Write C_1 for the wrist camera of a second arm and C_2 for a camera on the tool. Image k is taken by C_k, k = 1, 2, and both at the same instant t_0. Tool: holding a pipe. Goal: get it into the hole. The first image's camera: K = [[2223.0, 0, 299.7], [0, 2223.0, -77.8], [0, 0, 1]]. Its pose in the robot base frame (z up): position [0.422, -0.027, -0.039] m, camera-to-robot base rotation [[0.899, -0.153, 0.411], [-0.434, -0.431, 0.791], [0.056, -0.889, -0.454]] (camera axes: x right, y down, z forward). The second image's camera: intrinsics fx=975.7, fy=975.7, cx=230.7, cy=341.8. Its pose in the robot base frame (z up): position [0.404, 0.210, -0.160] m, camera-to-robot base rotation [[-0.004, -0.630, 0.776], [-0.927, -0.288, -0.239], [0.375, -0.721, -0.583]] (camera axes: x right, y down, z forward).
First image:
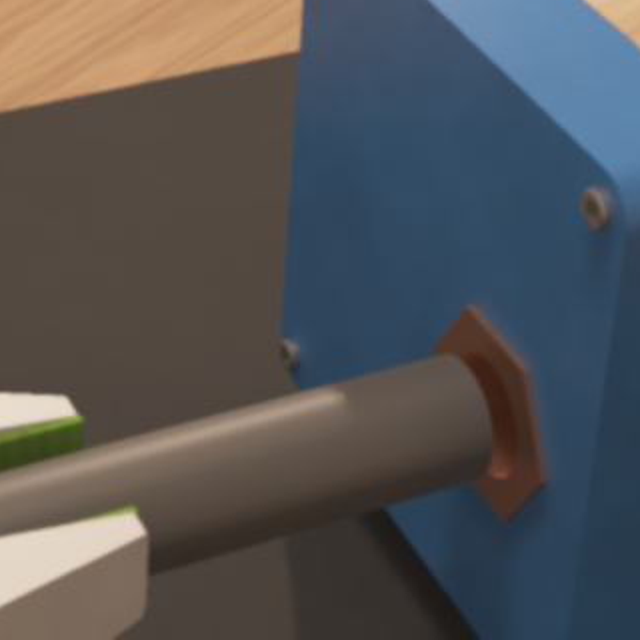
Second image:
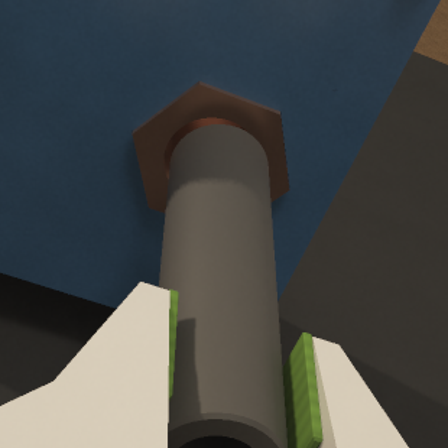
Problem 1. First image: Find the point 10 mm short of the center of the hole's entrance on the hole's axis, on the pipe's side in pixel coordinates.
(422, 431)
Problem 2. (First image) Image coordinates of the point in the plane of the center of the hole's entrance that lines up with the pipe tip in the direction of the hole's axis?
(488, 409)
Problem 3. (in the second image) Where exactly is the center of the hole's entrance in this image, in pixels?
(212, 162)
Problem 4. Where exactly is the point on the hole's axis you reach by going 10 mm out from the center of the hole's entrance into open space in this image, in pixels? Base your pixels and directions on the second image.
(211, 190)
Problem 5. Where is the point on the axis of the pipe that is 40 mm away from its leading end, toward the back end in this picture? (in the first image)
(198, 490)
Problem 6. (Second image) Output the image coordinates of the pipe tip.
(219, 169)
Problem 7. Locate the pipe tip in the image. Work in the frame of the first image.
(461, 416)
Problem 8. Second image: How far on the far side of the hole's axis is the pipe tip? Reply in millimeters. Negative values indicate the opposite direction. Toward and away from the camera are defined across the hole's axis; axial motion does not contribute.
-1.1
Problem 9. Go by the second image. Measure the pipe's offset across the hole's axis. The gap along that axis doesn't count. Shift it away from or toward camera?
Away
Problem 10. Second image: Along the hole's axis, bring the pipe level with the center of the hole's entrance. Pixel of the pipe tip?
(219, 157)
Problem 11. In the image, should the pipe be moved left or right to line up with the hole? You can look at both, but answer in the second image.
Left
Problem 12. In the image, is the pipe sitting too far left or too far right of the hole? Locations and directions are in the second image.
Right
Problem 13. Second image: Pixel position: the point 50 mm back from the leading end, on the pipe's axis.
(217, 346)
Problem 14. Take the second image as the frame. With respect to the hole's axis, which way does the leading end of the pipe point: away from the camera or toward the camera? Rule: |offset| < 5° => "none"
none
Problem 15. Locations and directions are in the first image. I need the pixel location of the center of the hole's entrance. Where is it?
(484, 414)
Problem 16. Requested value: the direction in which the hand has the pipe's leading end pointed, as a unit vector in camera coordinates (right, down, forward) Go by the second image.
[0.00, -0.63, 0.78]
